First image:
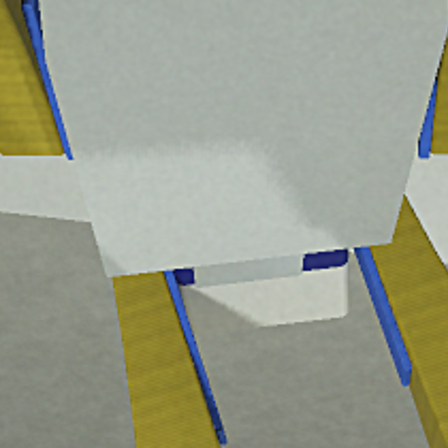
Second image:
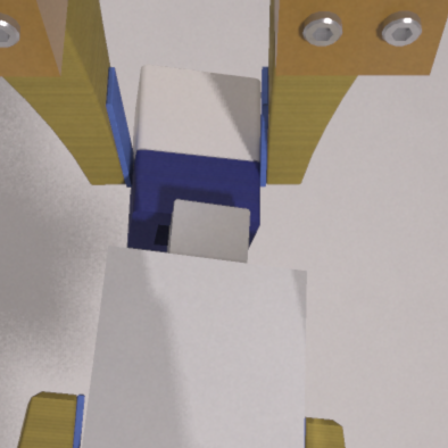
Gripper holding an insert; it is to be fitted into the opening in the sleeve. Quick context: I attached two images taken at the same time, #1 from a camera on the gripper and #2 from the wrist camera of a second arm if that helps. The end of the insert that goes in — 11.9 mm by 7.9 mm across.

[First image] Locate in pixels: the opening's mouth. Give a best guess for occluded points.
[248, 170]
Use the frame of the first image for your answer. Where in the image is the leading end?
[244, 250]
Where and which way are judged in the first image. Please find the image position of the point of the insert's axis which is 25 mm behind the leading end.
[243, 167]
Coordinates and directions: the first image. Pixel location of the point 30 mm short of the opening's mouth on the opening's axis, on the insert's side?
[228, 30]
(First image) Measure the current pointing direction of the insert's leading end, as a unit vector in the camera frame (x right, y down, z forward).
[-0.04, 0.23, 0.97]
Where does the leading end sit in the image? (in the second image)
[209, 216]
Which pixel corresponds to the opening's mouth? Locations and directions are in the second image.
[191, 238]
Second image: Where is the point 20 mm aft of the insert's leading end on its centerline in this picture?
[200, 329]
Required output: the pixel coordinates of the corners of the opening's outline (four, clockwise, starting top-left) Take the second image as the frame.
[158, 224], [230, 231], [222, 250], [153, 244]
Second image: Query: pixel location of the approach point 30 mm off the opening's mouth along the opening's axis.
[185, 408]
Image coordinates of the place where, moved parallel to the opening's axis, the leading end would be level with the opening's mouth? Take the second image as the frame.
[209, 212]
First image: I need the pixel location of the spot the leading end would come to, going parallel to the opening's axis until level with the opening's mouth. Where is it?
[244, 252]
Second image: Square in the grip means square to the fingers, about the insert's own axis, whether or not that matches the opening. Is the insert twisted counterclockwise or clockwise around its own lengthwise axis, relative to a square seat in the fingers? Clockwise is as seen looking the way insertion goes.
Counterclockwise
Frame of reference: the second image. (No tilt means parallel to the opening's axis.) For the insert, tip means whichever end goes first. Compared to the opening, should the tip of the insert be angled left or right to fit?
Left.
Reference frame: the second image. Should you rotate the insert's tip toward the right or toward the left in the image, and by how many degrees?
Toward the left, 3°
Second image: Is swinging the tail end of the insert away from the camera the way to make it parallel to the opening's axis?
Yes
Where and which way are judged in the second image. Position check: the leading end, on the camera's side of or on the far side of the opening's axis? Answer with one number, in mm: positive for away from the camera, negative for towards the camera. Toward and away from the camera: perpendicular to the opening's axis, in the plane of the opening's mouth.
-10
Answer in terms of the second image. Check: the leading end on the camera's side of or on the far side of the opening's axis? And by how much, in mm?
10 mm to the camera's side
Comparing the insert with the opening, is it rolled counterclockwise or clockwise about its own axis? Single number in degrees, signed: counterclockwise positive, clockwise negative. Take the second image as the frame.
1
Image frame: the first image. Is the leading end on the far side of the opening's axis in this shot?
No
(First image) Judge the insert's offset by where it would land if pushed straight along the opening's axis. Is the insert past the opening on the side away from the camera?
No
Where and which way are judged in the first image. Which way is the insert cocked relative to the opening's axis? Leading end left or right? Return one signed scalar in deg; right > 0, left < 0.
-3
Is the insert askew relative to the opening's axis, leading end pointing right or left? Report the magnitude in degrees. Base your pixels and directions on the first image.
3° left
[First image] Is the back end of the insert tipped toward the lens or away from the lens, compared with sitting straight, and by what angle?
Toward the lens, 6°
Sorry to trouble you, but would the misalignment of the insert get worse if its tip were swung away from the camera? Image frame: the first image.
Yes
